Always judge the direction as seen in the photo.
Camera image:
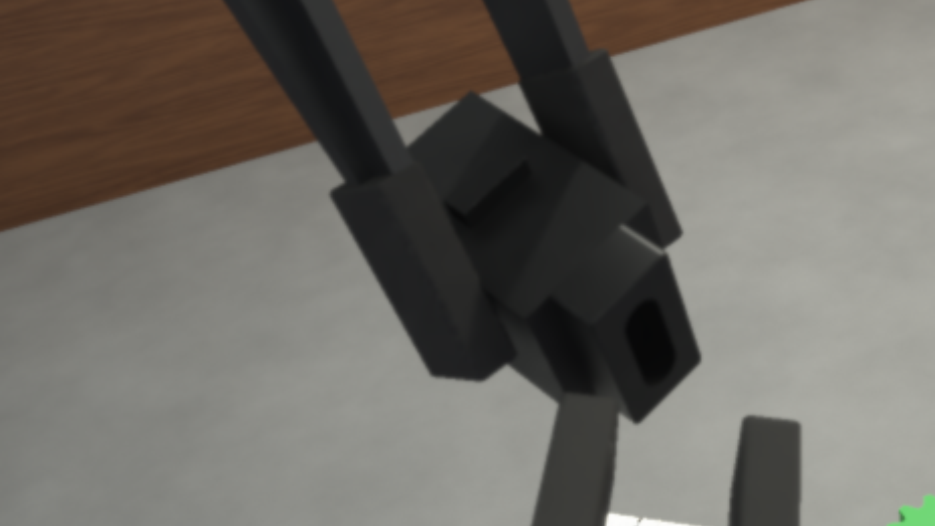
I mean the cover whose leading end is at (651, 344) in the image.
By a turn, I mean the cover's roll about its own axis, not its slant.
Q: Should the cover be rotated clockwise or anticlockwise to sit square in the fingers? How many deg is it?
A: clockwise, 15°
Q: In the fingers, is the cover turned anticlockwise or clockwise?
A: anticlockwise
